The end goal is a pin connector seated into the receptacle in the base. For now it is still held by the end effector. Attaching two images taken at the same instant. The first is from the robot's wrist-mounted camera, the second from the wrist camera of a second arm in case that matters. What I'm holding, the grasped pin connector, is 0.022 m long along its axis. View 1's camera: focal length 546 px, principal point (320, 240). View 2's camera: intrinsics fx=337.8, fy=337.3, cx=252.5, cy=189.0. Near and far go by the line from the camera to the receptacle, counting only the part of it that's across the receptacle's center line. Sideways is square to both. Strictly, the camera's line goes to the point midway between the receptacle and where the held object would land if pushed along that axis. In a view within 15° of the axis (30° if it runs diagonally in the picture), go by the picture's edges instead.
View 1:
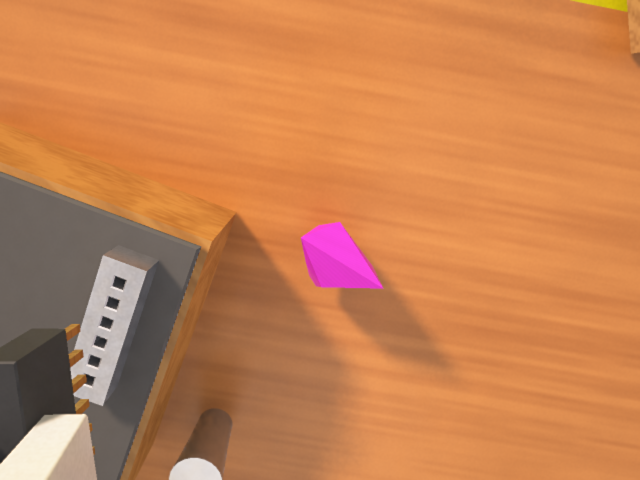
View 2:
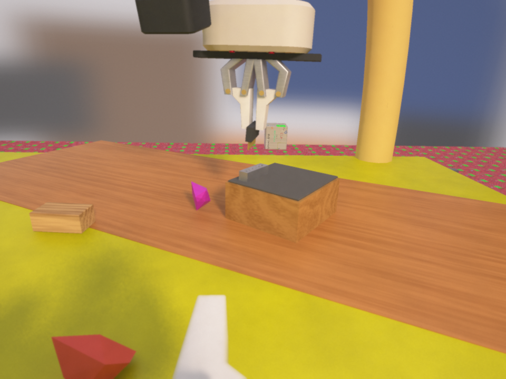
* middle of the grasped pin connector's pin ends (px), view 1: (83, 390)
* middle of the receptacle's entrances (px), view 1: (102, 333)
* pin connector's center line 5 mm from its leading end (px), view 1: (70, 403)
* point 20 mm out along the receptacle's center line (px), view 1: (61, 375)
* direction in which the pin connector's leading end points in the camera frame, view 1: [0.09, -0.20, 0.98]
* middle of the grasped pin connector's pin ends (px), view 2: (251, 146)
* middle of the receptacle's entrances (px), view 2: (254, 167)
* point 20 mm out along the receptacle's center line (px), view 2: (254, 147)
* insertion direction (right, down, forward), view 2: [-0.03, 0.94, 0.35]
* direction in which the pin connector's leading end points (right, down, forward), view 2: [-0.09, 0.91, 0.39]
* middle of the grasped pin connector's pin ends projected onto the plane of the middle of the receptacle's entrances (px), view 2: (250, 166)
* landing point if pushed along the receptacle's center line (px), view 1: (122, 345)
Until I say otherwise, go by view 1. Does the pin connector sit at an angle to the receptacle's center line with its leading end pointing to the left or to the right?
right
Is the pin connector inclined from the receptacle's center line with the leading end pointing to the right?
yes
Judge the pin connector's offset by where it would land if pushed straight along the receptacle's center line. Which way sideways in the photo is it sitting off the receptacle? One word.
right
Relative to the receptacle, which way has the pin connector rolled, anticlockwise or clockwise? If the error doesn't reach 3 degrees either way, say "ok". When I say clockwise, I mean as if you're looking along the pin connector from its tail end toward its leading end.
anticlockwise
